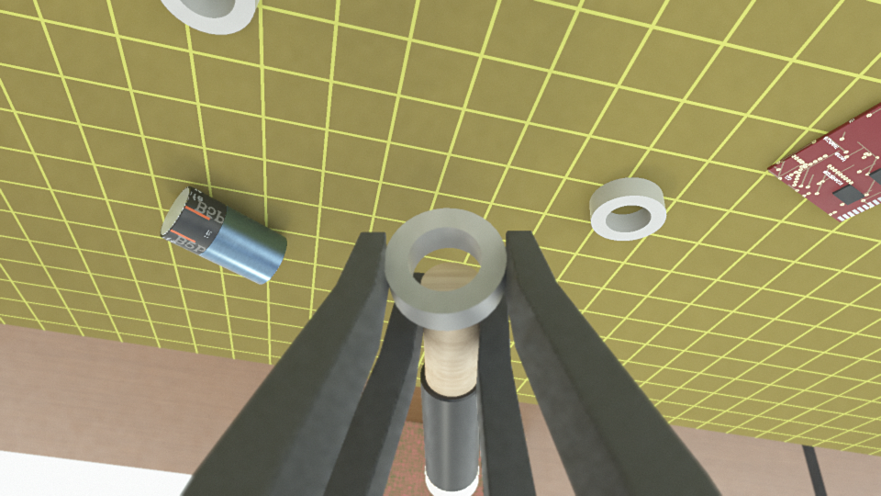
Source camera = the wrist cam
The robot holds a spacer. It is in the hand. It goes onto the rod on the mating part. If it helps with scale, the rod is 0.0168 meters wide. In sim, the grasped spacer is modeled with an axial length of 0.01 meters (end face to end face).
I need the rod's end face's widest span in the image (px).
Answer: 61

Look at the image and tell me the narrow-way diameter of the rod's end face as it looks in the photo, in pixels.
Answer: 44

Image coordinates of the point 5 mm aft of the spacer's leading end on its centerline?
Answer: (446,268)

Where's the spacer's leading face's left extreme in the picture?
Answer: (390,280)

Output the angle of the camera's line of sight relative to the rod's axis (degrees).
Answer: 44

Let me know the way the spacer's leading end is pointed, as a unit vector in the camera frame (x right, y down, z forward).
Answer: [0.09, 0.52, 0.85]

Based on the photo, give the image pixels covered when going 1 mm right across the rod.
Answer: 3.7

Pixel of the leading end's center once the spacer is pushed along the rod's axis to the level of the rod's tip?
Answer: (447,293)

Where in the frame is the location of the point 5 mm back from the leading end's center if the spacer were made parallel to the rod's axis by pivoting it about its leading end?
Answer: (447,264)

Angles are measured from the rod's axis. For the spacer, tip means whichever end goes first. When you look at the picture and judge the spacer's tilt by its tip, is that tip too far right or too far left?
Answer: The tip is too far right.

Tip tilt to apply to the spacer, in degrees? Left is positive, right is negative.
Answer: +4°

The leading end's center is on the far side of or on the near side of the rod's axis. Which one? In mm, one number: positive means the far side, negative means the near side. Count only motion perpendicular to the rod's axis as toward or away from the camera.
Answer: -3.7

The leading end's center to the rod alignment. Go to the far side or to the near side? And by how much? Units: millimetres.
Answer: 3.7 mm to the far side

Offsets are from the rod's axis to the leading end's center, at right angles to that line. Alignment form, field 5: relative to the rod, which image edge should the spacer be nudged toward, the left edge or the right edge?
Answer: Right edge

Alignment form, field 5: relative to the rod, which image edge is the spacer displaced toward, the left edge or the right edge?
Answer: Left edge

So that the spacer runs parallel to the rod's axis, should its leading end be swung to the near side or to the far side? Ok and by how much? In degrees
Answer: 15° to the near side

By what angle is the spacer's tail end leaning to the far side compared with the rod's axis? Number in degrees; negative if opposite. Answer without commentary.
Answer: -15
